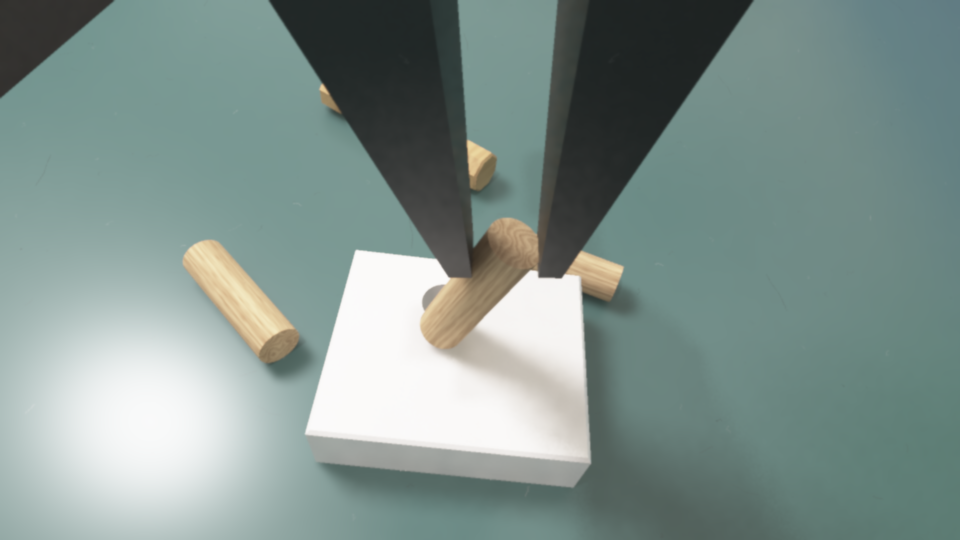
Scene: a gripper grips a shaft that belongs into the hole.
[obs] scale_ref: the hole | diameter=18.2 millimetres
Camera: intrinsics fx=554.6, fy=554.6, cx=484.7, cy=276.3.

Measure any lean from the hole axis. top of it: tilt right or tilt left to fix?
left
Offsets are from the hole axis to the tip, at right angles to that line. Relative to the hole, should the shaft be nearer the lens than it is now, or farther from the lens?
Farther
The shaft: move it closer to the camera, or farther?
Farther
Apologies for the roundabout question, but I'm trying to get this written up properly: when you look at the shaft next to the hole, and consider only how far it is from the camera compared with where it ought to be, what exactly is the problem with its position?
It's too close to the camera
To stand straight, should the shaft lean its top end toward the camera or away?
away
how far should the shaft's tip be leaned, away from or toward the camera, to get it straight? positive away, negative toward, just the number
-5.3°
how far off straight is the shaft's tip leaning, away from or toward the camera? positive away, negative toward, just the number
+5.3°
